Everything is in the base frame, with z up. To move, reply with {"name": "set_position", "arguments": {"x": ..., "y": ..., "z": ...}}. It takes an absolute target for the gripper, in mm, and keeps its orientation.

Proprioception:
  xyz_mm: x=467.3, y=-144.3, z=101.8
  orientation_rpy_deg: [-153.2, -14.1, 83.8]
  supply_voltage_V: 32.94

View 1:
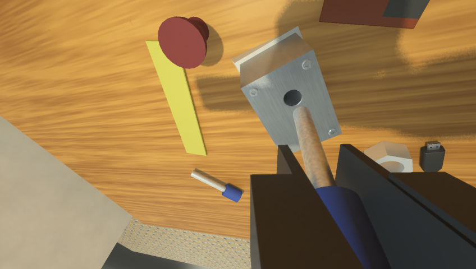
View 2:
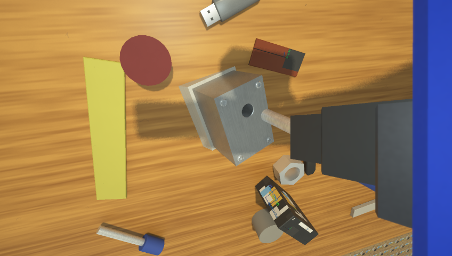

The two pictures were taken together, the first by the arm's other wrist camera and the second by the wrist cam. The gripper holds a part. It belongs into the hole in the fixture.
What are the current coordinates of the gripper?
x=467.3, y=-144.3, z=101.8

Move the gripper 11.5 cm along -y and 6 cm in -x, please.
{"name": "set_position", "arguments": {"x": 407.3, "y": -259.3, "z": 101.8}}
